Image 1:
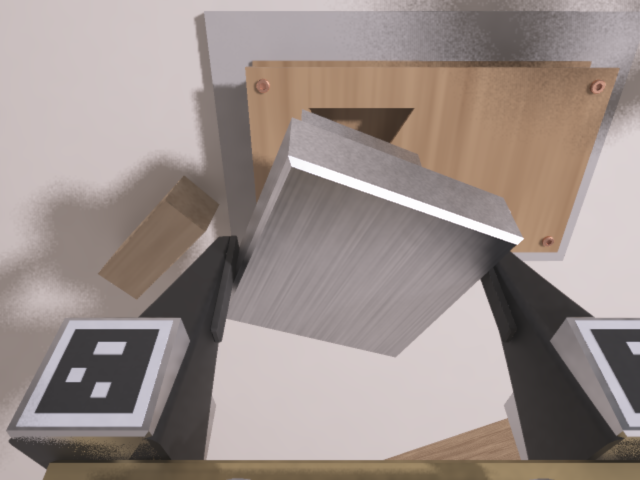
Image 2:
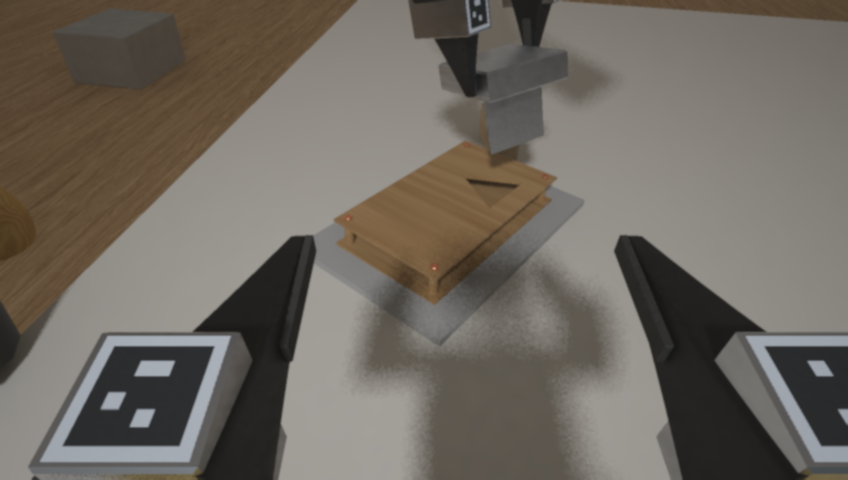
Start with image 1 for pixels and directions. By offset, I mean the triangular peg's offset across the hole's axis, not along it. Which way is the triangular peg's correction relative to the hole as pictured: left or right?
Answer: Right
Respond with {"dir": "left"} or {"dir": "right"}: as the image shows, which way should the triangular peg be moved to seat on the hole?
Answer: {"dir": "right"}
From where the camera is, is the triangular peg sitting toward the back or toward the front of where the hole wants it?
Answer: front
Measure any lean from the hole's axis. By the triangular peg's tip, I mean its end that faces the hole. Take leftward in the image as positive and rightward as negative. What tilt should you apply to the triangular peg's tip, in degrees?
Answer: 3°
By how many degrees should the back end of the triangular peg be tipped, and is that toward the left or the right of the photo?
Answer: 3°, toward the right.
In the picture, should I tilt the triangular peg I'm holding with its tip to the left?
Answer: Yes
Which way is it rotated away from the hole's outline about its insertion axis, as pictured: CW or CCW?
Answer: CW
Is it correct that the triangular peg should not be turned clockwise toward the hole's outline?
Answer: Yes
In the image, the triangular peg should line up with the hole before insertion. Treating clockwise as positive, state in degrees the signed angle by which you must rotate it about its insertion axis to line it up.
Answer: -23°
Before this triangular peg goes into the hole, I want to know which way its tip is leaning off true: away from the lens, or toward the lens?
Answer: Toward the lens
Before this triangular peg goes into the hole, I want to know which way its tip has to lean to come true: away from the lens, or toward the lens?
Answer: Away from the lens
